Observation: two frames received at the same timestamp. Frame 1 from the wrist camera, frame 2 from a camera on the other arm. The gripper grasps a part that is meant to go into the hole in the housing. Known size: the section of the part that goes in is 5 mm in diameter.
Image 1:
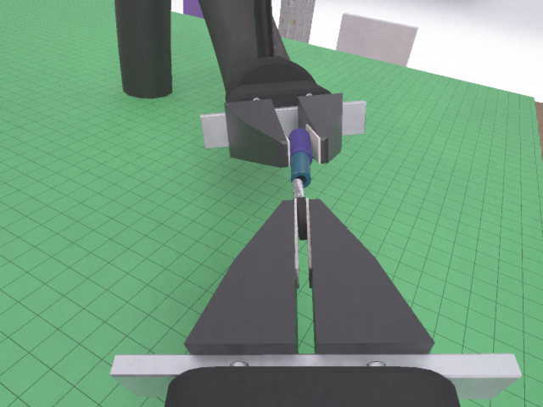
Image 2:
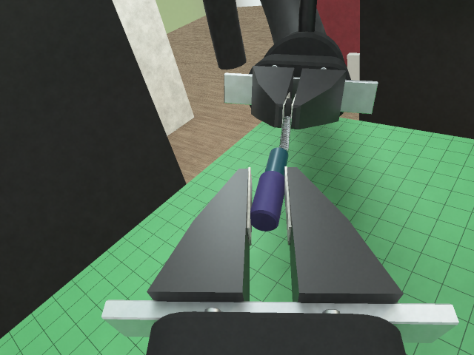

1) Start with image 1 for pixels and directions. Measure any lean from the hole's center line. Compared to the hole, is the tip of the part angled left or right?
Left.
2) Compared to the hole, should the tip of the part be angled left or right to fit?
Right.
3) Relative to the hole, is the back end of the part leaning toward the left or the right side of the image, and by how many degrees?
Toward the right side, 2.9 degrees
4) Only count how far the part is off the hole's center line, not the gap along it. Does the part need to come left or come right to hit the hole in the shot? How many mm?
Right, 1.8 mm
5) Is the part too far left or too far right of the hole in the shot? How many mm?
Left, 1.8 mm
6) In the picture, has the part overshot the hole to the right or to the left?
It has overshot to the left.
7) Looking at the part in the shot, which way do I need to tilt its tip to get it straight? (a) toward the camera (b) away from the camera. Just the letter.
a
